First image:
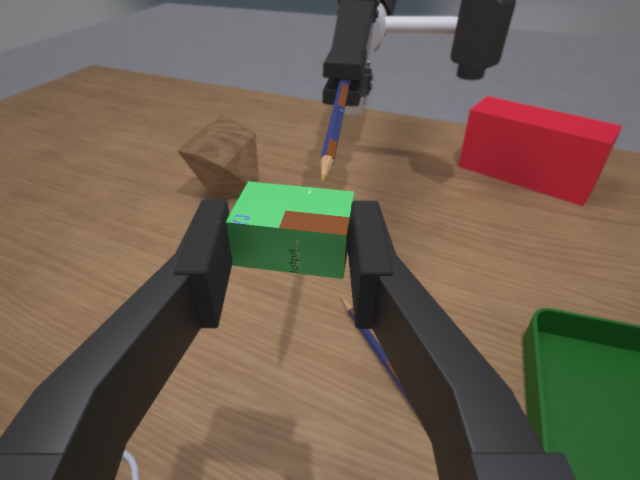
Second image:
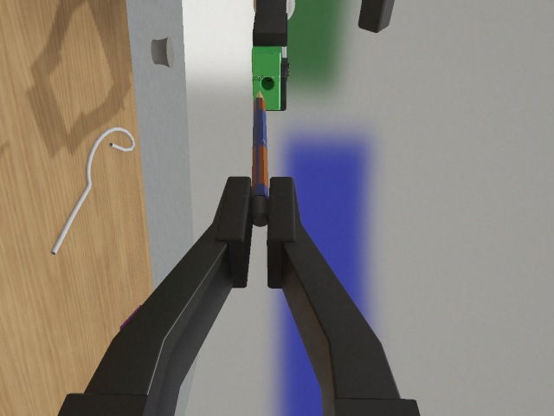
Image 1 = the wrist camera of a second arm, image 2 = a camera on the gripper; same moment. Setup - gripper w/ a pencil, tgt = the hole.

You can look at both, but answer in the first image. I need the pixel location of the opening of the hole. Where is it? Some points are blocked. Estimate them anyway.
[299, 205]
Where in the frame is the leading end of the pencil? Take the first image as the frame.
[322, 181]
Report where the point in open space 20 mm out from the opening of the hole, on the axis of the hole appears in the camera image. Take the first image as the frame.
[308, 179]
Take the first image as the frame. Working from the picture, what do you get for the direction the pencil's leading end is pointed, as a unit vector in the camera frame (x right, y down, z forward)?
[-0.14, 0.66, -0.74]
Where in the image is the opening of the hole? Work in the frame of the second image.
[267, 84]
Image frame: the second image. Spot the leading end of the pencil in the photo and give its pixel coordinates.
[259, 90]
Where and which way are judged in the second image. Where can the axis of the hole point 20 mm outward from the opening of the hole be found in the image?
[266, 94]
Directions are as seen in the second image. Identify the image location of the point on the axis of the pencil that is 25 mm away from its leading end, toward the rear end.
[259, 108]
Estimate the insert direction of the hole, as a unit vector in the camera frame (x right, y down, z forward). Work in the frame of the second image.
[0.02, -0.63, 0.78]
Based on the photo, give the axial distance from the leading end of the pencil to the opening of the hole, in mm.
26.7
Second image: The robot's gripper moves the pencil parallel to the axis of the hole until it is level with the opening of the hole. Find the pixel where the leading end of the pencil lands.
[261, 76]
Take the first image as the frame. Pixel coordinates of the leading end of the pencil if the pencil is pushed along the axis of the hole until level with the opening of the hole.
[312, 215]
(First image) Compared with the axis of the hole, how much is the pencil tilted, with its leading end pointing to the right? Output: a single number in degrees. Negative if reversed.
+2
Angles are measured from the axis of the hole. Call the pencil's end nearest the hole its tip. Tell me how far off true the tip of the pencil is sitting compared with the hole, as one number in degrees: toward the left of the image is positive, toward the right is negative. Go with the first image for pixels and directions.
-2°
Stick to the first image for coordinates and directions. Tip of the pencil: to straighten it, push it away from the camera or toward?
Toward
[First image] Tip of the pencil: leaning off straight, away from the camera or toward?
Away
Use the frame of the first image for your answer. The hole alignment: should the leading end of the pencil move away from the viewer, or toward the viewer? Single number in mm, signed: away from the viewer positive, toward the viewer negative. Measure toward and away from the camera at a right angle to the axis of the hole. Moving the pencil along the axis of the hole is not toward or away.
-2.7
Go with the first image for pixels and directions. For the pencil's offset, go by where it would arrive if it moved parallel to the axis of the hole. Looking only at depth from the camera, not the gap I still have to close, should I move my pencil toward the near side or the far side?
Toward the near side.
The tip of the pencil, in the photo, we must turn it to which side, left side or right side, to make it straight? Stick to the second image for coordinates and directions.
right
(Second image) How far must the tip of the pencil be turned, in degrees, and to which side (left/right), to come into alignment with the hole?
3 degrees, right
